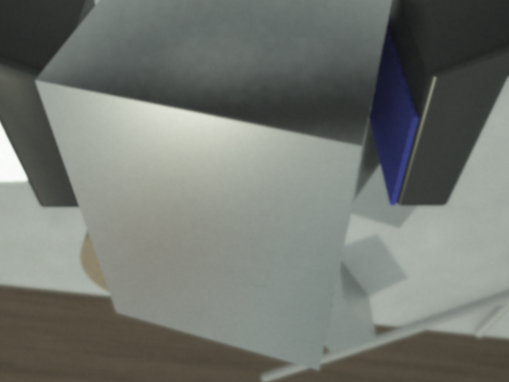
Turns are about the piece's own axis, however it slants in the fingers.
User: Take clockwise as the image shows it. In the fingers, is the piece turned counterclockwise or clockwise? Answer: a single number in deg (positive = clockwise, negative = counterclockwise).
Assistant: +16.6
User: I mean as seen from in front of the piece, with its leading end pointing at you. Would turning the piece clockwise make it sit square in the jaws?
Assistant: yes
